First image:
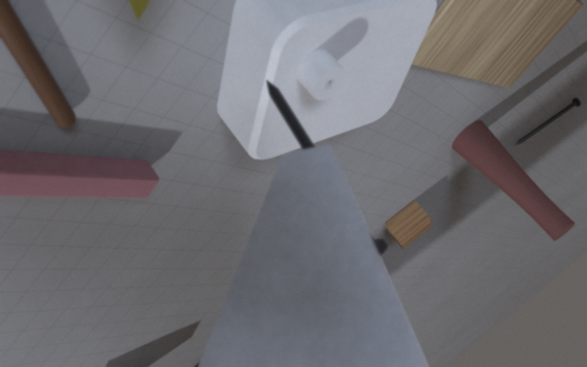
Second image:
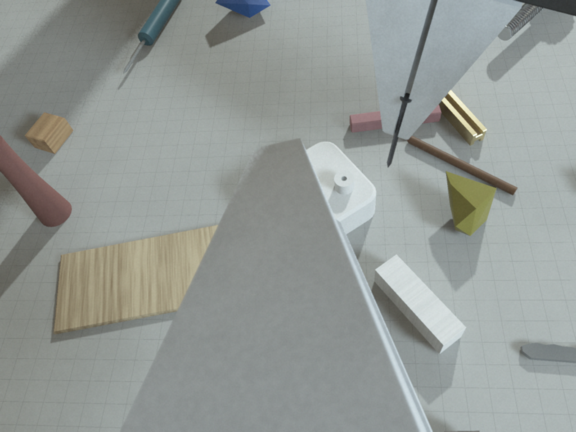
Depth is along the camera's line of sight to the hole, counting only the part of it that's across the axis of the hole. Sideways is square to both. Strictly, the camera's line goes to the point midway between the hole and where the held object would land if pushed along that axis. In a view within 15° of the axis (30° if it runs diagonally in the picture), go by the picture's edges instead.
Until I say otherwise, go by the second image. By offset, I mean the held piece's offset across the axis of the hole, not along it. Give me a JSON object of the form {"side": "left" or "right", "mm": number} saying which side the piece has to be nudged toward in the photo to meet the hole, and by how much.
{"side": "left", "mm": 20.1}
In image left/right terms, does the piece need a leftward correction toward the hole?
Yes
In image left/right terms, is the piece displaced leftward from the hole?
No
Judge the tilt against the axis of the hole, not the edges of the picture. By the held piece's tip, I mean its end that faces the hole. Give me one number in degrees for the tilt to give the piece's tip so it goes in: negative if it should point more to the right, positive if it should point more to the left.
-7°
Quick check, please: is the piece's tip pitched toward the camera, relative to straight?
Yes
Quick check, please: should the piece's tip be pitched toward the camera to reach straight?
No
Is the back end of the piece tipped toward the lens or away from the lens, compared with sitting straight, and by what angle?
Away from the lens, 5°
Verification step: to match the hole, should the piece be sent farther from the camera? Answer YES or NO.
NO
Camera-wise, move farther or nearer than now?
Nearer
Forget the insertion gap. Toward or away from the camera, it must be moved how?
Toward the camera
